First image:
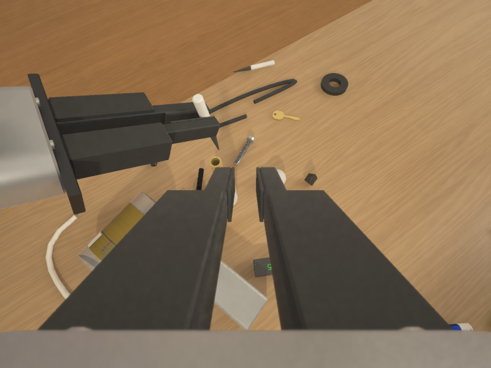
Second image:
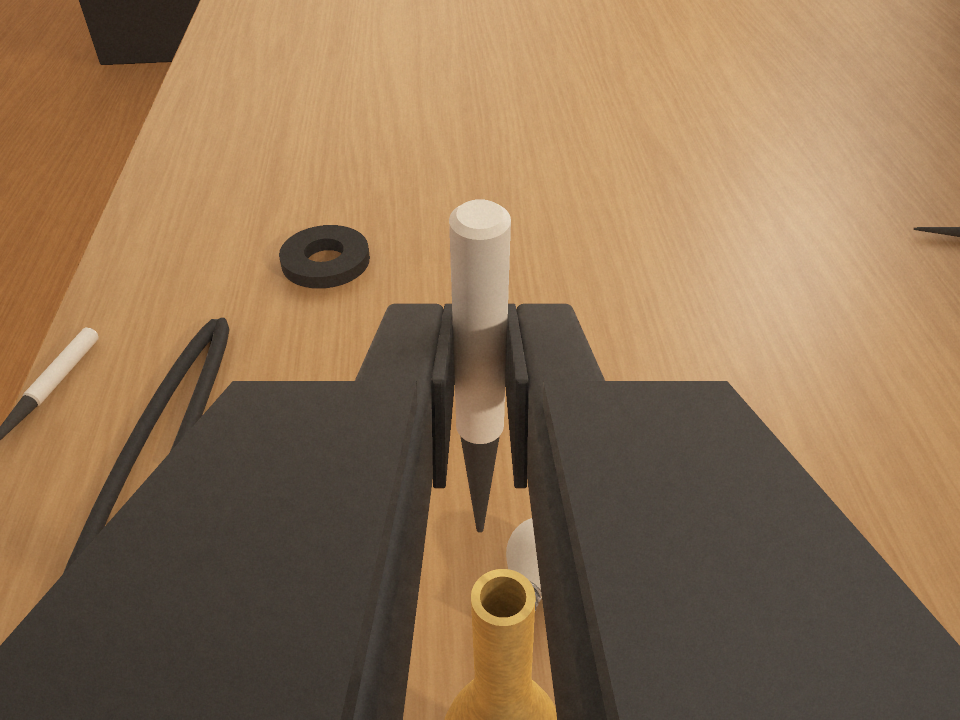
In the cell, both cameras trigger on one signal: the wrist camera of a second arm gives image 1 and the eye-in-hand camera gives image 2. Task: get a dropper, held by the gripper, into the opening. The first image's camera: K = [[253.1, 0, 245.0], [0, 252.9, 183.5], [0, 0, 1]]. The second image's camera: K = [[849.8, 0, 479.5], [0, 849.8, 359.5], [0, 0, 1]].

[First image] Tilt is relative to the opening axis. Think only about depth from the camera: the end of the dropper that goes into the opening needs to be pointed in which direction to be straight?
Toward the camera
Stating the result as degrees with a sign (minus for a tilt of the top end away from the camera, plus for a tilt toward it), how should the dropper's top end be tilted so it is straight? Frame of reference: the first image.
-2°
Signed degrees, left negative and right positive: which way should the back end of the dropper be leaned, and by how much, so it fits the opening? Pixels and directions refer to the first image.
+5°
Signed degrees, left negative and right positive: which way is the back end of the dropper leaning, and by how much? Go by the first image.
-5°
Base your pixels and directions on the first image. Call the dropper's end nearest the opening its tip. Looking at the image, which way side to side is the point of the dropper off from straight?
Right
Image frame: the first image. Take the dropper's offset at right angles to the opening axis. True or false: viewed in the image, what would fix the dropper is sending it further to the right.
False
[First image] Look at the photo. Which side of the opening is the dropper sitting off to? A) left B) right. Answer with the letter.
B
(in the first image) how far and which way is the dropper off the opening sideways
6.6 mm right
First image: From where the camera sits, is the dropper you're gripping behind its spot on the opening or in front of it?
Behind
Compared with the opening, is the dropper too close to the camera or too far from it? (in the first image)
Too far
